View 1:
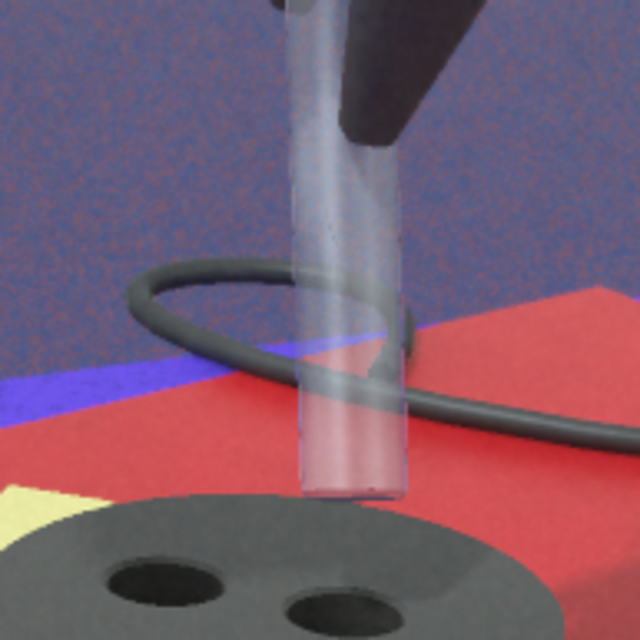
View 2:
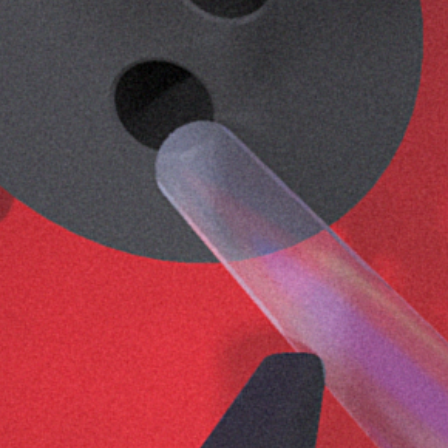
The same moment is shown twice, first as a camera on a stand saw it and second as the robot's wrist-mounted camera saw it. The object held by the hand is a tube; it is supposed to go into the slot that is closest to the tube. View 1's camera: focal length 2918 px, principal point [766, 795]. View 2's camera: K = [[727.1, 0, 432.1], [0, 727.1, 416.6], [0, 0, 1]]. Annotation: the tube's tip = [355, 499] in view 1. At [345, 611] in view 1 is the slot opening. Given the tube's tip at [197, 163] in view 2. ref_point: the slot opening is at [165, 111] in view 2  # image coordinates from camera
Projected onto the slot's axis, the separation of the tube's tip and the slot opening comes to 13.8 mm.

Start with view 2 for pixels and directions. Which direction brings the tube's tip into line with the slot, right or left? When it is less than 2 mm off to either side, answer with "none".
Left

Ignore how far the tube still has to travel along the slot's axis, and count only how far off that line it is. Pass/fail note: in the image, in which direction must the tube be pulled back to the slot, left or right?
Left
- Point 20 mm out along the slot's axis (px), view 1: [354, 469]
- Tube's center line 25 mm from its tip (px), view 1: [348, 307]
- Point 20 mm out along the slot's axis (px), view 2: [158, 174]
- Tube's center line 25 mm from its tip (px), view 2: [277, 248]
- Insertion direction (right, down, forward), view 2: [-0.19, -0.73, 0.66]
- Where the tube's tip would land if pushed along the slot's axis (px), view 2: [199, 121]
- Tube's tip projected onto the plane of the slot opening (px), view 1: [349, 595]

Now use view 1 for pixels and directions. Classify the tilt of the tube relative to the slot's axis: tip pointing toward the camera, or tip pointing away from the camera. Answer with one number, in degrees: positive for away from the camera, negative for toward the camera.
-25

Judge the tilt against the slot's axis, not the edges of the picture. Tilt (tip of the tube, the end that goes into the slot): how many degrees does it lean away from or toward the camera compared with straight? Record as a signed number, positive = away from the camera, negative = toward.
-25°
